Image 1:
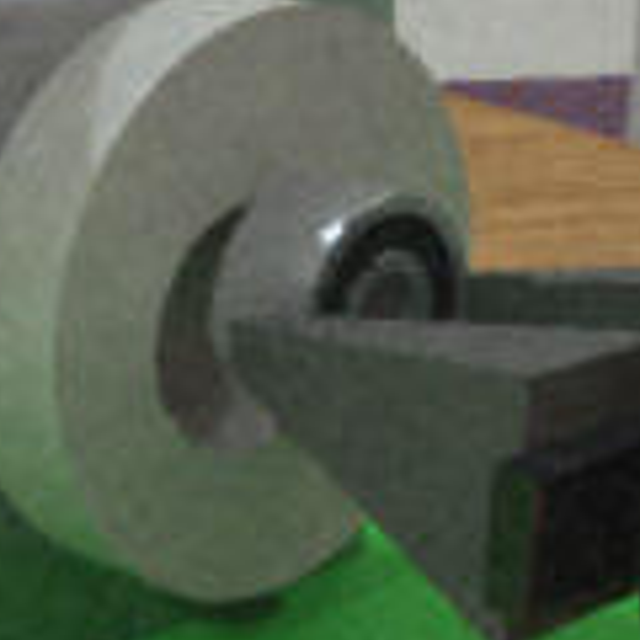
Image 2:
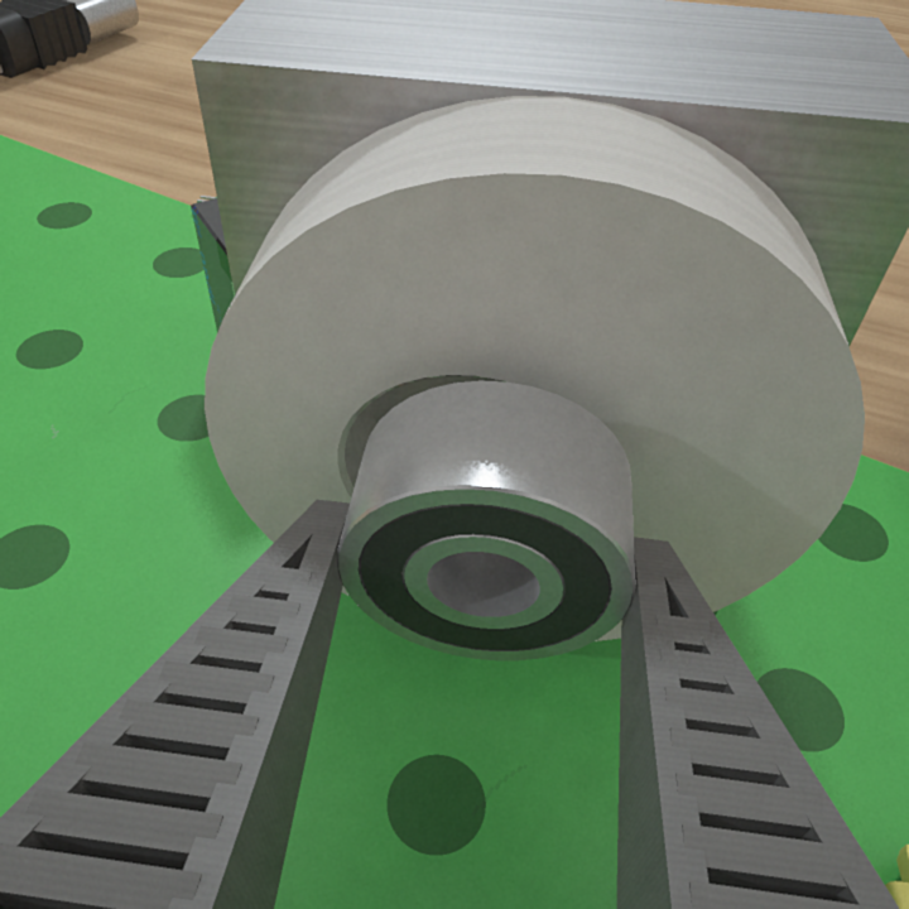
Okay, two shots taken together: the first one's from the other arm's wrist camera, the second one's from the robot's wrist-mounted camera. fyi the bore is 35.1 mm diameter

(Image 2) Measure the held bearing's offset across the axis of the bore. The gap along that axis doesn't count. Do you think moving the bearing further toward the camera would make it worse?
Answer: Yes

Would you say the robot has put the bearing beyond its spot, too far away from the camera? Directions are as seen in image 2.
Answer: No
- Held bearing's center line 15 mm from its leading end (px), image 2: [483, 578]
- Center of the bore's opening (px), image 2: [468, 477]
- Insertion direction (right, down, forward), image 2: [0.11, -0.71, 0.69]
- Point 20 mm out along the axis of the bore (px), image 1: [359, 360]
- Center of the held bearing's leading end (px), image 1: [299, 293]
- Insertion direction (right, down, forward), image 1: [-0.75, -0.27, 0.60]
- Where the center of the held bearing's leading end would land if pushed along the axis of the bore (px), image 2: [498, 451]
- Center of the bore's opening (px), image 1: [250, 329]
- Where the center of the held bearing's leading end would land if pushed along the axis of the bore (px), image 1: [270, 285]
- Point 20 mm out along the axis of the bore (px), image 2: [451, 597]
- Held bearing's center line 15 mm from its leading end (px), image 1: [382, 317]
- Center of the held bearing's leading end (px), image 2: [494, 481]

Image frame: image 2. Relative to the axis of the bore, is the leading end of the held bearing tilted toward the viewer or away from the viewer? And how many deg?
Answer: Toward, 1°
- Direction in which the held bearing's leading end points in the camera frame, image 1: [-0.75, -0.29, 0.60]

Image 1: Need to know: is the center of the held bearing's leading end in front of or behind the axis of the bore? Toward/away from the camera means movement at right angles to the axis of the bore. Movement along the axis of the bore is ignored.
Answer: Behind

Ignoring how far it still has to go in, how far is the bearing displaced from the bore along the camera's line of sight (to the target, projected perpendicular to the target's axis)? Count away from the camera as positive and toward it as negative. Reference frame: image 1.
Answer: +2 mm
